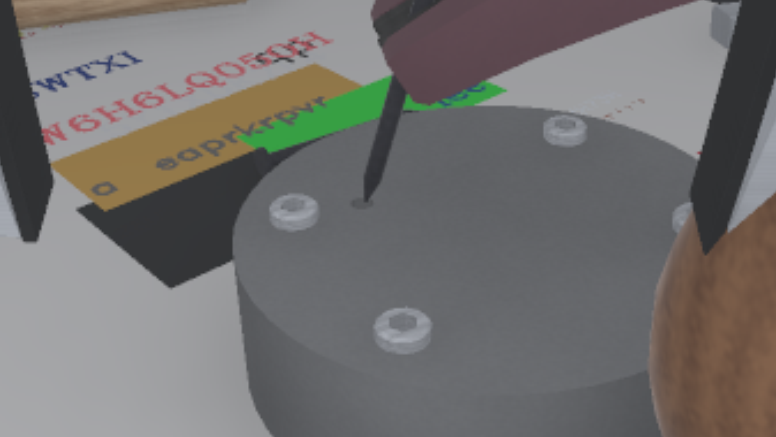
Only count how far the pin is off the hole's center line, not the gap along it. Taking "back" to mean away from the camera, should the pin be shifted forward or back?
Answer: back
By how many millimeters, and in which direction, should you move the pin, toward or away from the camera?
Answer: 3.0 mm away from the camera
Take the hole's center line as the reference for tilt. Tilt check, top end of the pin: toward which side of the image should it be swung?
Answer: Left
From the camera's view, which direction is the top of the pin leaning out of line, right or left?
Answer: Right
